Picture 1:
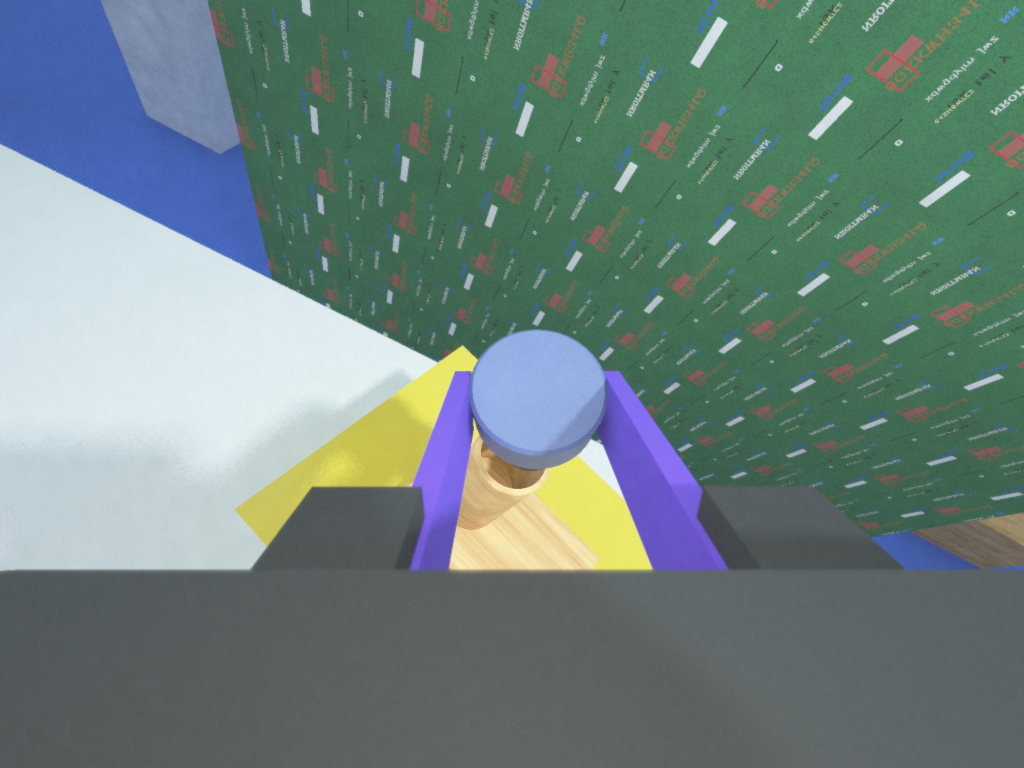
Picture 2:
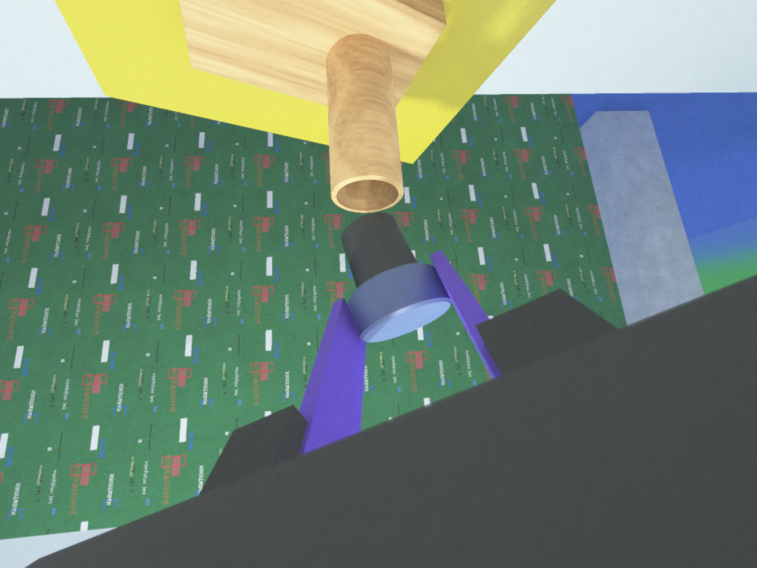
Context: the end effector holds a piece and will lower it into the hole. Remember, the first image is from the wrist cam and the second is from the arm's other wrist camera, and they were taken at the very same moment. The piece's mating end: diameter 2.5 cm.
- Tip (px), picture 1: (531, 437)
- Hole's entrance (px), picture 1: (514, 454)
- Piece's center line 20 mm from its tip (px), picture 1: (534, 416)
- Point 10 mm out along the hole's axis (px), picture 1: (523, 444)
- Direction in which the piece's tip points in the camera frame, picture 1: [0.00, 0.43, 0.90]
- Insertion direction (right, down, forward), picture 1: [-0.33, 0.48, 0.81]
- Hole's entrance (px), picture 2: (367, 196)
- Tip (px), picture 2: (368, 231)
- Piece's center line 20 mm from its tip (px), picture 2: (386, 273)
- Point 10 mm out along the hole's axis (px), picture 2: (369, 219)
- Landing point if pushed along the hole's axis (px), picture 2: (366, 198)
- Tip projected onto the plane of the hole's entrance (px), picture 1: (516, 452)

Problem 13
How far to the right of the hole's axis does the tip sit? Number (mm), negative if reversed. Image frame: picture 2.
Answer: -1

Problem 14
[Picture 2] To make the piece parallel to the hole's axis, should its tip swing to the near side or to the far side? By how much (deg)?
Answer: 11° to the near side

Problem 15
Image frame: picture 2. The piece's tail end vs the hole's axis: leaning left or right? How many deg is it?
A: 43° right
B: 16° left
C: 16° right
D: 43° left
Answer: C

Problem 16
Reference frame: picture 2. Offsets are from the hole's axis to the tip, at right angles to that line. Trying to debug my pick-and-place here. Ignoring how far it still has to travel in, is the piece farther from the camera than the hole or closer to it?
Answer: Farther

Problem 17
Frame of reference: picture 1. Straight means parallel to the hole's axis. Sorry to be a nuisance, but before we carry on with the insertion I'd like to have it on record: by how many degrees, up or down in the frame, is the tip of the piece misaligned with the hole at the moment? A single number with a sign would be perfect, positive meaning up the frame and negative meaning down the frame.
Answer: +5°

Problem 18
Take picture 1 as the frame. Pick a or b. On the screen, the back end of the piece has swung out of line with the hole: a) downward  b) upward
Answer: a
